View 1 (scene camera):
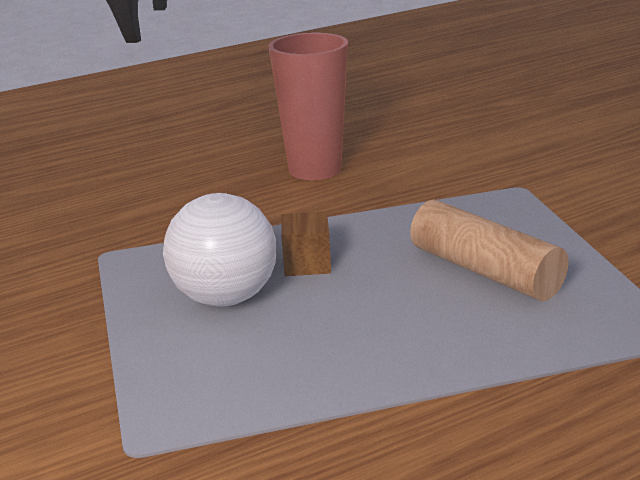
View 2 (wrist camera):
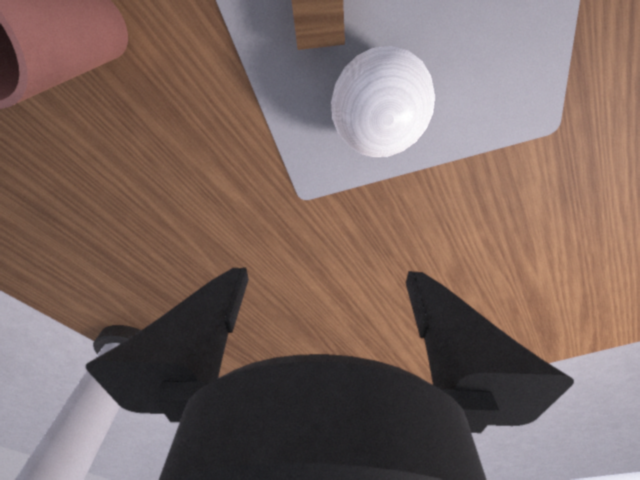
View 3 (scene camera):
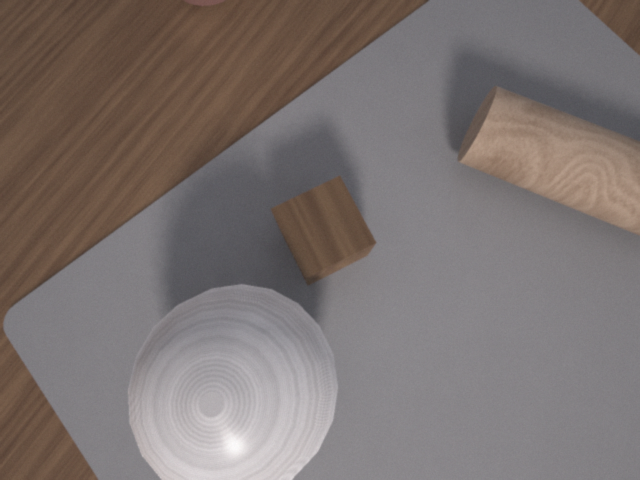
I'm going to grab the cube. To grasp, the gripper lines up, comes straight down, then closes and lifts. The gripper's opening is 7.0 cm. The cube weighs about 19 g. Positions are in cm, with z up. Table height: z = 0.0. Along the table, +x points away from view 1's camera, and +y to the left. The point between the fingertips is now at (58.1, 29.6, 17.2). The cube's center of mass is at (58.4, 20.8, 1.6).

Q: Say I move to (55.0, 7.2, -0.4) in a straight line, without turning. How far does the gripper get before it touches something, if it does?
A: About 22.3 cm
